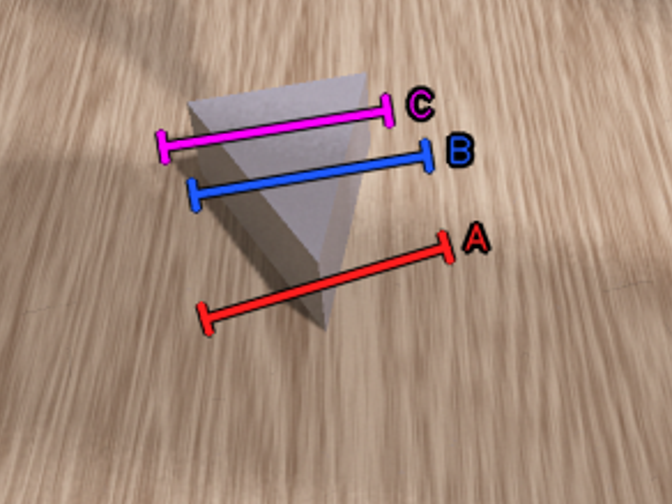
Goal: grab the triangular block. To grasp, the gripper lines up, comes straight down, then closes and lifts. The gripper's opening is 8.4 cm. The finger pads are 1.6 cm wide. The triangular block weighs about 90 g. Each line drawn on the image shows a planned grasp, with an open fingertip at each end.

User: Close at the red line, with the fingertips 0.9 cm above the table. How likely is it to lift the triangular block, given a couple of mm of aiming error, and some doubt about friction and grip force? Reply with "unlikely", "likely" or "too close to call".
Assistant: likely
